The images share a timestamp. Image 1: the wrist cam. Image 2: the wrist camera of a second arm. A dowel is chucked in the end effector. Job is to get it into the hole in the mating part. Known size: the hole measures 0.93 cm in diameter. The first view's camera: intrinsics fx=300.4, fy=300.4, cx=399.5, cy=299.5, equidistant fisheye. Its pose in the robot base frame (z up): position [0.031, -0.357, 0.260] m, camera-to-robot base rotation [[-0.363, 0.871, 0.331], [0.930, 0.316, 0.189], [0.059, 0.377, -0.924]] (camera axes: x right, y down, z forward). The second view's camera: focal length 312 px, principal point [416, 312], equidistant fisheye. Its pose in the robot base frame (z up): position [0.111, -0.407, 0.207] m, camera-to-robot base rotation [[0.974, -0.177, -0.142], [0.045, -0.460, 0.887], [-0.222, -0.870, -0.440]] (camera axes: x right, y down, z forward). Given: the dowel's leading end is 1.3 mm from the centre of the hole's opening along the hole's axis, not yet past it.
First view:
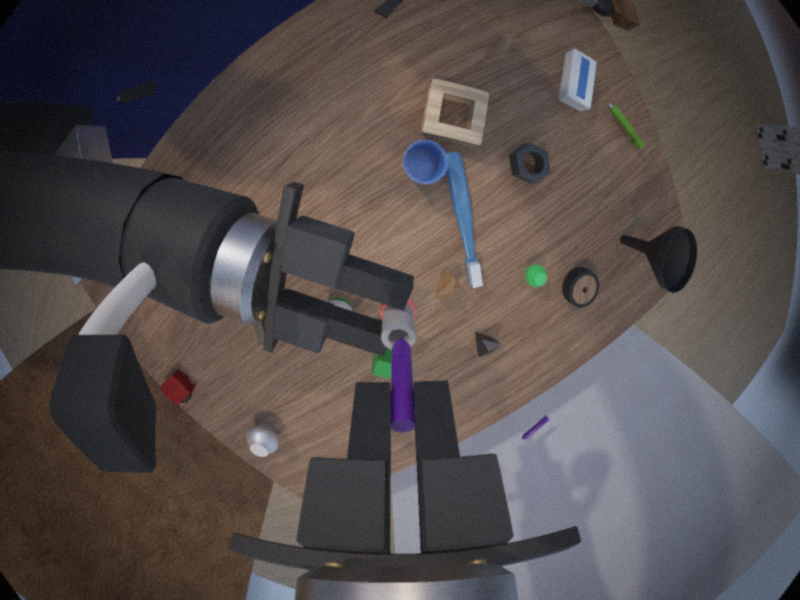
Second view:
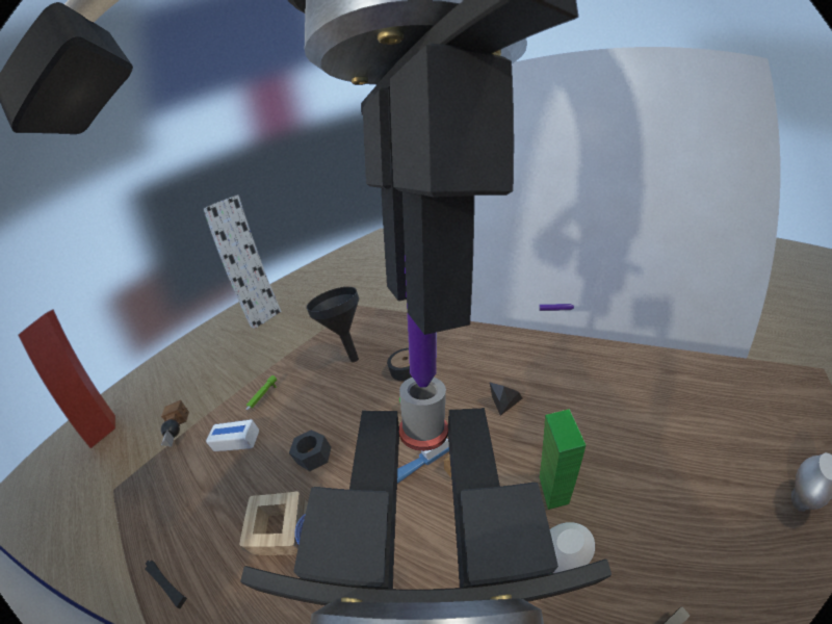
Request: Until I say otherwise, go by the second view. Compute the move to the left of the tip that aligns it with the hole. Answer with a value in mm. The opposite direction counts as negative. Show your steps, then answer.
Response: Tip at [423, 384], hole at [422, 389]
Gap along the axis ≈ 1.3 mm
Pushed straight in, it lands at [423, 387]
Its miss has a component of 0.8 px to the right
Scale that way ≈ 2.87 px/mm
Offset = 0.8 / 2.87 = 0.3 mm
=> 0.3
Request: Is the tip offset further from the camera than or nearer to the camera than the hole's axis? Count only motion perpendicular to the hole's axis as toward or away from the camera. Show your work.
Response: The second view: tip at [423, 384], hole at [422, 389]
The first view: tip at [401, 341], hole at [398, 338]
Let g be the gap along the axis, d the offset away from the second view's camera, and s the offset to the right in the second view
s ≈ 0.3 mm
In the second view it looks 1.9 mm out along the axis: 0.76 g + 0.65 d = 1.9
In the first view it looks 1.2 mm across the axis (right is positive): 0.94 d - 0.33 s = 1.2
Solving: g = 1.3 mm, d = 1.4 mm
=> further
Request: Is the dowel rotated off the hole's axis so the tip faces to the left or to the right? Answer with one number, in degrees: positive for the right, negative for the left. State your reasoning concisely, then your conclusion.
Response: Tip at [423, 384]
10 mm back along its center line: [422, 360]
If it were straight, that would be at [422, 360]
The difference has a component of 0.0 px to the left
At about 3.03 px/mm, that's 0.0 / 3.03 = 0.0 mm
Its rear end leans asin(0.0 / 10) = 0° that way
=> 0
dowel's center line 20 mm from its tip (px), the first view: [401, 372]
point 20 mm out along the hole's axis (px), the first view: [398, 368]
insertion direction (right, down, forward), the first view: [-0.01, -0.55, 0.84]
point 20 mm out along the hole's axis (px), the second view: [421, 340]
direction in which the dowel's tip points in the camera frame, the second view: [0.03, 0.90, 0.44]
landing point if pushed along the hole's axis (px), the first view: [401, 339]
